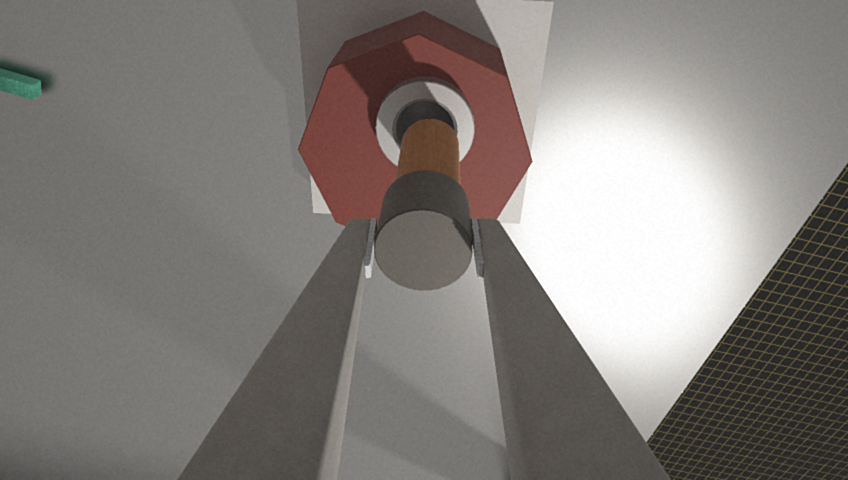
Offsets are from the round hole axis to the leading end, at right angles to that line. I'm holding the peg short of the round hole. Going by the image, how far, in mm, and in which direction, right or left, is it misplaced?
3 mm, right

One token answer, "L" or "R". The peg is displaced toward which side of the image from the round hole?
R

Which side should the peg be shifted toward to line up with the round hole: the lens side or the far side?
the lens side

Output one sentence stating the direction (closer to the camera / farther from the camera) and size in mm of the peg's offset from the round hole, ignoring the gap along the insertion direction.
The peg is 5 mm farther from the camera.
